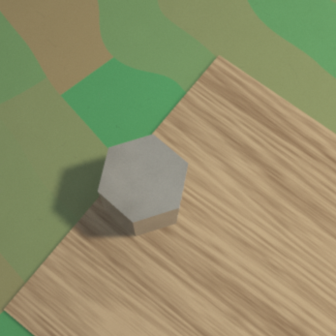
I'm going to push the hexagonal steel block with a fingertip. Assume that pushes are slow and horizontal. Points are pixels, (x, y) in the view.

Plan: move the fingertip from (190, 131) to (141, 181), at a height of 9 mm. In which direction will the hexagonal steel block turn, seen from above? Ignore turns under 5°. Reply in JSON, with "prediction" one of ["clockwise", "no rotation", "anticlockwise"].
{"prediction": "anticlockwise"}
